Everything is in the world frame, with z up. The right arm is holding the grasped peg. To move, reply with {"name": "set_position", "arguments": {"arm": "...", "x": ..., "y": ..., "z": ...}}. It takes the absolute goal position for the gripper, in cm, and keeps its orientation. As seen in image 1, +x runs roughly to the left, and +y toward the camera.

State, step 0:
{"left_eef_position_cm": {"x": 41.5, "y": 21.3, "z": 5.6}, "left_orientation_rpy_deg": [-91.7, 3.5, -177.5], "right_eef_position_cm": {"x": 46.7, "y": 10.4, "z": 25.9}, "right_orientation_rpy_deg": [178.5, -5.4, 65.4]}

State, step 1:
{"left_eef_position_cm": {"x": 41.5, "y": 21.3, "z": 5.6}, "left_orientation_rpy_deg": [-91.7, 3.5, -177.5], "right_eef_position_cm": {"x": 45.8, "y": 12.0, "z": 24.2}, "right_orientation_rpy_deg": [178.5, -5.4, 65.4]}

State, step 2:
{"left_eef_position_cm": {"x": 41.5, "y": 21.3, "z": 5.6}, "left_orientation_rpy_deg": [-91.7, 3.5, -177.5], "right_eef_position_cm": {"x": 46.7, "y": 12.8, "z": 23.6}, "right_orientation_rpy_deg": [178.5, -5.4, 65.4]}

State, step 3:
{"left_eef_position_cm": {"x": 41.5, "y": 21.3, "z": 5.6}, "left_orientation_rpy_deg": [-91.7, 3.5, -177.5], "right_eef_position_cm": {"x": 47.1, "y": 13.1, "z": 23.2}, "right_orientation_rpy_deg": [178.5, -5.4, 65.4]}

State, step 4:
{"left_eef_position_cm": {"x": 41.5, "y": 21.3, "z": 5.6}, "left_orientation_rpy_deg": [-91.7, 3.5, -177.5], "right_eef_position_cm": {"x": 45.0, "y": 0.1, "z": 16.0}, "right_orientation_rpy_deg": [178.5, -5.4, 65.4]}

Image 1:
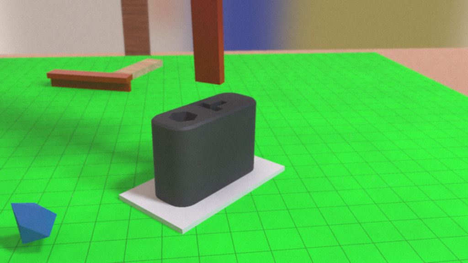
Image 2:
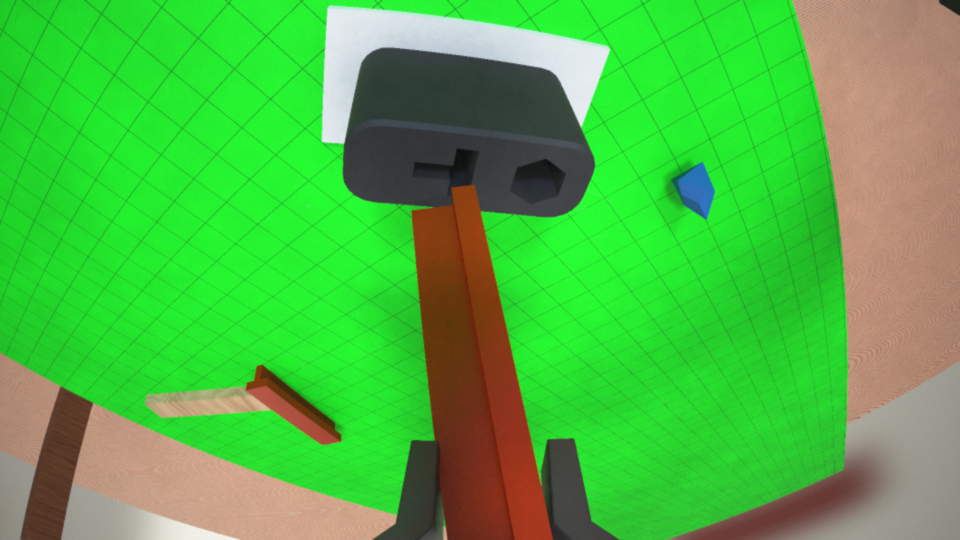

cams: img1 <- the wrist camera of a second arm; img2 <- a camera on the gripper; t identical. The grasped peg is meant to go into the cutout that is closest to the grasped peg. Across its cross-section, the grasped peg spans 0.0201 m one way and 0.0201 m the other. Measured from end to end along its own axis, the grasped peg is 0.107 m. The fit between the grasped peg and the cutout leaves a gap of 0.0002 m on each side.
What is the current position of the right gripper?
{"x": 45.0, "y": 0.1, "z": 16.0}
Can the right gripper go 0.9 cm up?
{"name": "set_position", "arguments": {"arm": "right", "x": 45.0, "y": 0.1, "z": 16.9}}
